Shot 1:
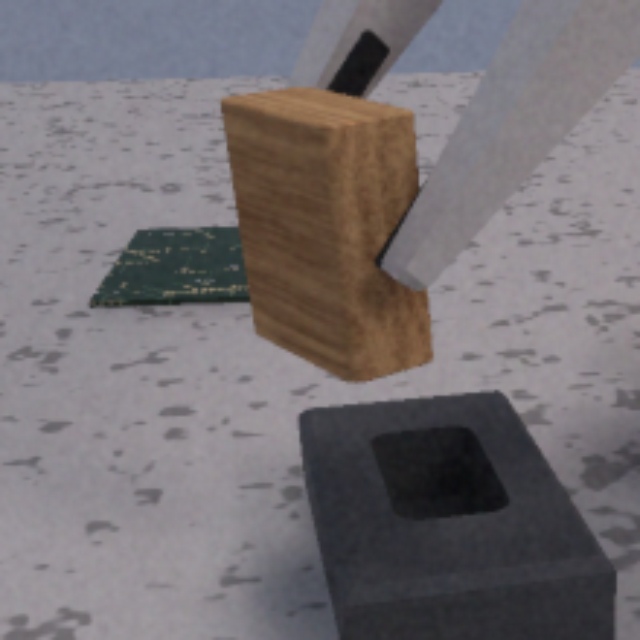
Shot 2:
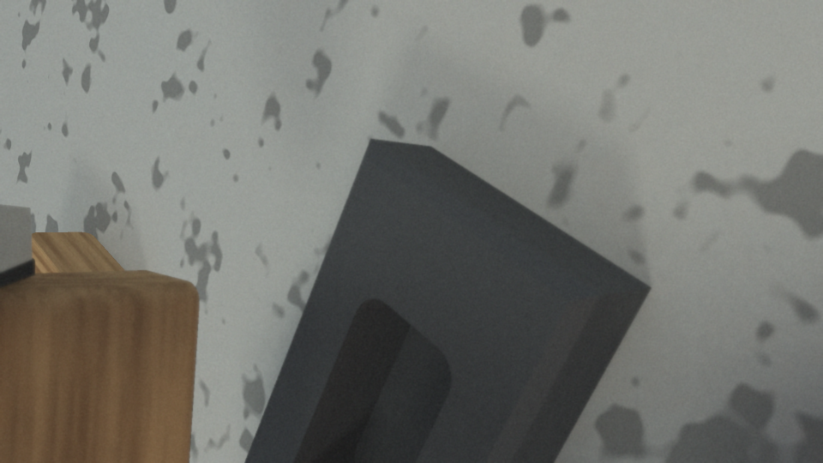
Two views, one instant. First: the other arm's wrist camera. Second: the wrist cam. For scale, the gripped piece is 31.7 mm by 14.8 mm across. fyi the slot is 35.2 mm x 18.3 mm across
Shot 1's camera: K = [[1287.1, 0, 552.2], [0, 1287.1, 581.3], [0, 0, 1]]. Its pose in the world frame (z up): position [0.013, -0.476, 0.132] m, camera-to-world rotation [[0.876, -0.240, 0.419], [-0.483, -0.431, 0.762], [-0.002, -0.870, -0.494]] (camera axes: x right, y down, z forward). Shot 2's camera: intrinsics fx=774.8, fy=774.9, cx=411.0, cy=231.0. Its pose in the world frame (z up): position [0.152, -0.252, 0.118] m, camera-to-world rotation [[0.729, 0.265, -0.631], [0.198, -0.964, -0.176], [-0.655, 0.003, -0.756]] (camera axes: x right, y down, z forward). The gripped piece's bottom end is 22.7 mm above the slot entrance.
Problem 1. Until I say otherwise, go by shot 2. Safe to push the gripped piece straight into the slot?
Not yet. Turn the gripped piece 24° clockwise, as seen from its rear end. Shift the gripped piece 9.6 mm down in the image and 10.1 mm closer to the camera. Then push it straight in.

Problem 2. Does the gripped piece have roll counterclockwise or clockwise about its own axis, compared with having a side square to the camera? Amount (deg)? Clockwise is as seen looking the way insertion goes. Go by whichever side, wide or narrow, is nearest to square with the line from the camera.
Clockwise, 19°
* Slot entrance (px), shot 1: (437, 469)
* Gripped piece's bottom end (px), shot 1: (341, 346)
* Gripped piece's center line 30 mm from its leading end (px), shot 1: (317, 143)
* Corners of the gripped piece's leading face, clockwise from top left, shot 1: (249, 332), (331, 311), (439, 361), (353, 386)
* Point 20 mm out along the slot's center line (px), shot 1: (431, 353)
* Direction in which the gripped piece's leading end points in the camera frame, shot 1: [0.03, 0.87, 0.50]
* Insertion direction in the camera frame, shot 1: [0.00, 0.87, 0.49]
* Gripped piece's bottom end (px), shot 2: (160, 403)
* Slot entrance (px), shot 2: (362, 433)
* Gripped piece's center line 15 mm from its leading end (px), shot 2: (34, 424)
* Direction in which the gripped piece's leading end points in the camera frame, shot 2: [0.67, 0.01, 0.74]
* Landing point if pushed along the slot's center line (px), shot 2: (301, 376)
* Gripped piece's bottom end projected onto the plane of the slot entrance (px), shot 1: (353, 481)

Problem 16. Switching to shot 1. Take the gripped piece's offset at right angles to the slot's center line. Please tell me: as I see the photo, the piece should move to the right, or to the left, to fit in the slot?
To the right

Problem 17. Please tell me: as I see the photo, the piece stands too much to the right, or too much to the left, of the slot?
Too much to the left
